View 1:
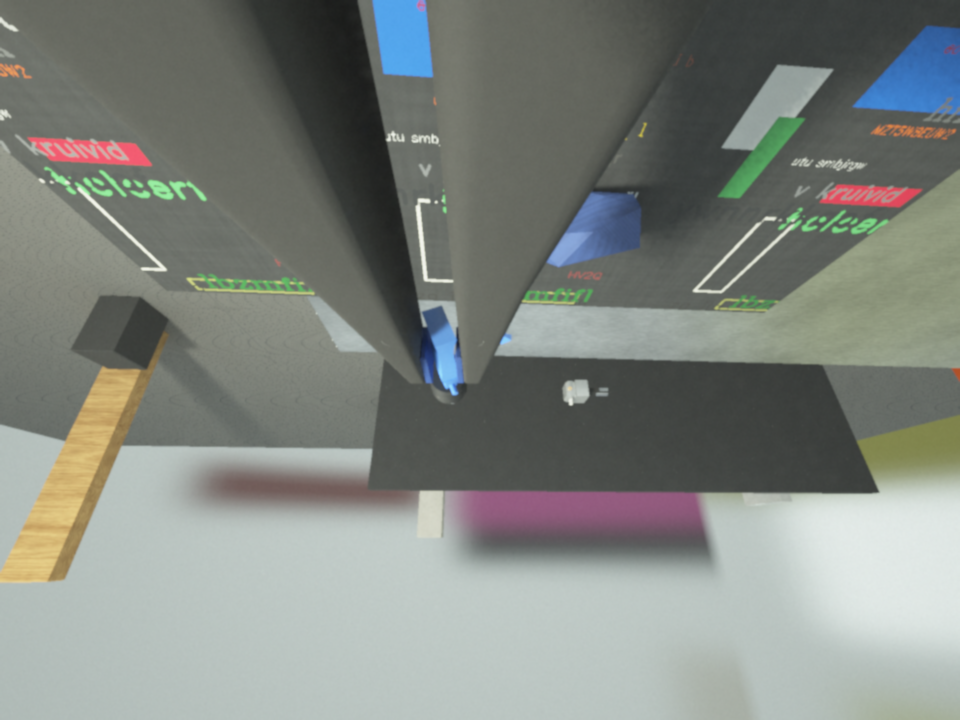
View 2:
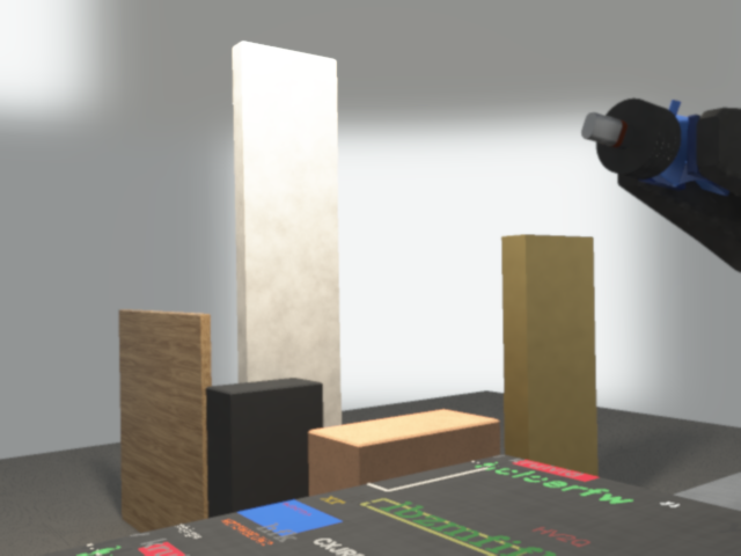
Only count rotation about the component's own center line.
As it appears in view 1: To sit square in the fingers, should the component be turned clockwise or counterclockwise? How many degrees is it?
21° clockwise
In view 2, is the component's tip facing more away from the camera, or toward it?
Toward
